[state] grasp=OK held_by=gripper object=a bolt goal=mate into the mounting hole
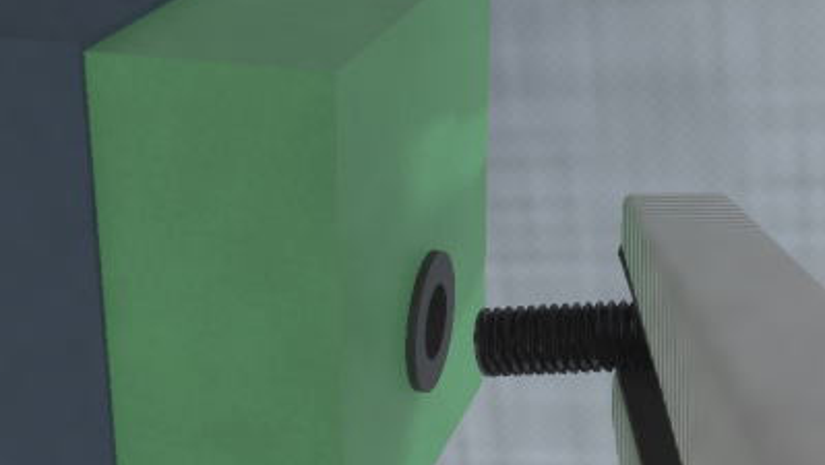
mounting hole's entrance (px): (436, 322)
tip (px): (483, 342)
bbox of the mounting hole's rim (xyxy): [425, 283, 446, 360]
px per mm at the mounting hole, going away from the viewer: 2.2
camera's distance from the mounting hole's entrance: 19.7 cm
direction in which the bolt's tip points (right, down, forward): [-0.94, 0.05, 0.34]
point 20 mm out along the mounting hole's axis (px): (610, 343)
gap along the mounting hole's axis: 0.7 cm
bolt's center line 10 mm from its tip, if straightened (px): (572, 353)
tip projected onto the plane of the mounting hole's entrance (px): (427, 335)
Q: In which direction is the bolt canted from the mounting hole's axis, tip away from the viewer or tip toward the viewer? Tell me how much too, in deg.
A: 5° away
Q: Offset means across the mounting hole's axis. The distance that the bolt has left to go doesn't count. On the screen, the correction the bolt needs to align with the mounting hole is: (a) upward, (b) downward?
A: (a) upward
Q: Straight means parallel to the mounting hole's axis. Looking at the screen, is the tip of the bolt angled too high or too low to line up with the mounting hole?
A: Too low
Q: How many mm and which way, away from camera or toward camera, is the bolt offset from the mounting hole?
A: 3 mm toward the camera.
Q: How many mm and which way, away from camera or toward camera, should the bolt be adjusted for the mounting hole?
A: 3 mm away from the camera.
